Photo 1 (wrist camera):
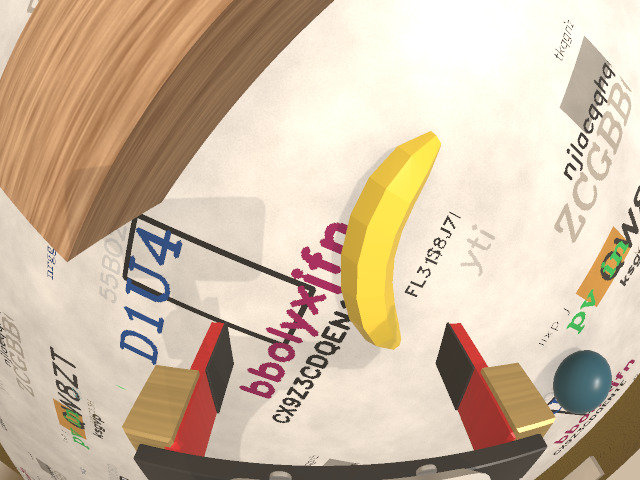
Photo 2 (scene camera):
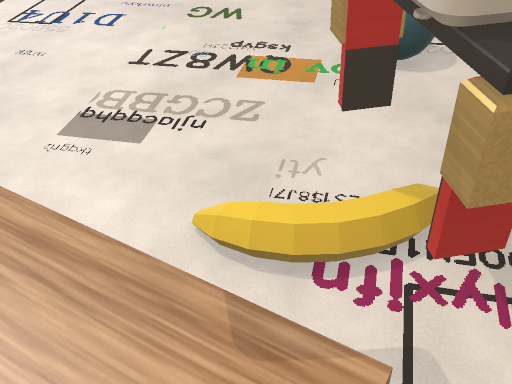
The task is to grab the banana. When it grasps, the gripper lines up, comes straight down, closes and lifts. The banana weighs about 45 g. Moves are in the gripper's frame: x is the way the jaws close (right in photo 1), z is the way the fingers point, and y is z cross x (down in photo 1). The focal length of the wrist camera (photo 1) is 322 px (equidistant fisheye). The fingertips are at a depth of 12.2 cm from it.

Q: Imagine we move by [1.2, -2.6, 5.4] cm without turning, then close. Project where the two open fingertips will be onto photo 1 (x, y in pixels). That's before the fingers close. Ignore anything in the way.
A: [273, 237] and [437, 240]

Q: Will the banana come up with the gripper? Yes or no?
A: Yes
